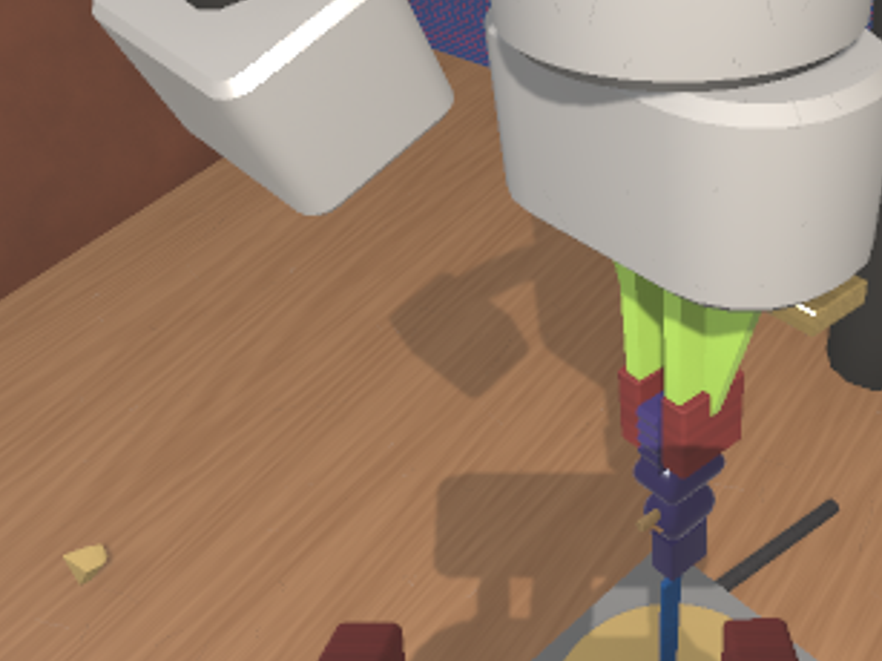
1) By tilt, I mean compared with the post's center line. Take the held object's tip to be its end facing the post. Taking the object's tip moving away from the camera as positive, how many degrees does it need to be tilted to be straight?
6.7°

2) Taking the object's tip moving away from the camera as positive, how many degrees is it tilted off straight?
-6.7°

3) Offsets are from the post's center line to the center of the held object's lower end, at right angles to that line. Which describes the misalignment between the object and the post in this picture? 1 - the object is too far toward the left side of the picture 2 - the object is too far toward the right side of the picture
2

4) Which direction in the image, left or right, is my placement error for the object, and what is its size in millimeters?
Right, 2.3 mm
